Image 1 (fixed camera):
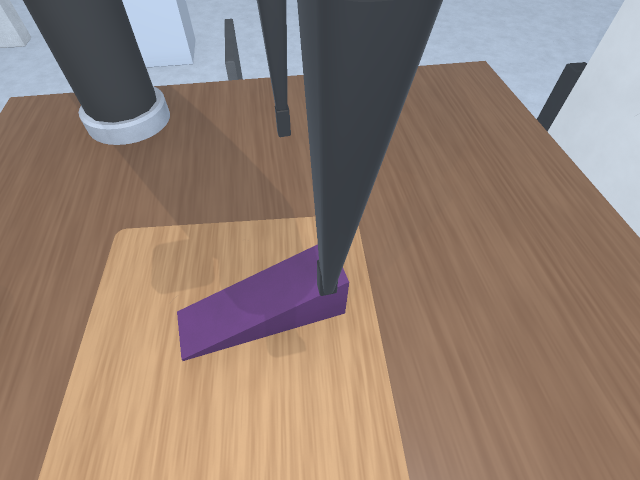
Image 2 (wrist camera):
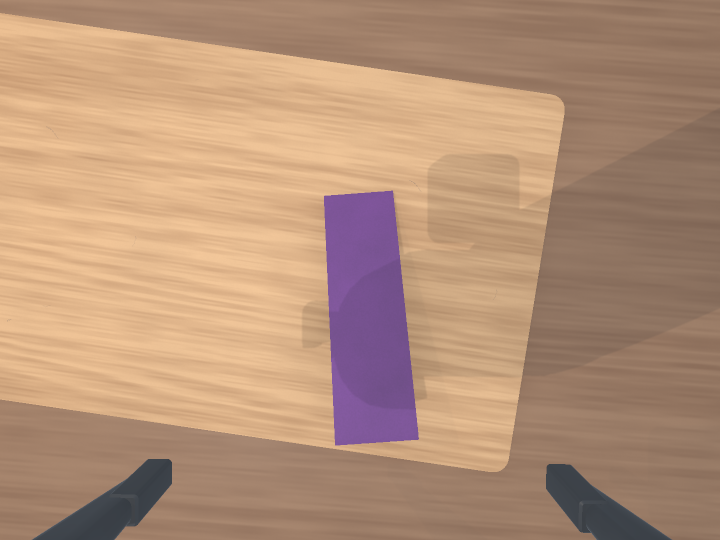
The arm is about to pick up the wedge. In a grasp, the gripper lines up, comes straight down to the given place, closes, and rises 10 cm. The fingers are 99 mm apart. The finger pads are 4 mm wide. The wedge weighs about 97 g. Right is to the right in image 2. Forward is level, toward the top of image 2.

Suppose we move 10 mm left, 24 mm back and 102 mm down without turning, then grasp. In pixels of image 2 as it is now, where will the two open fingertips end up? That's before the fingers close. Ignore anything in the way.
(246, 413) and (437, 416)

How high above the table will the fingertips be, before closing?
16 mm

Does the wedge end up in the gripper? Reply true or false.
true
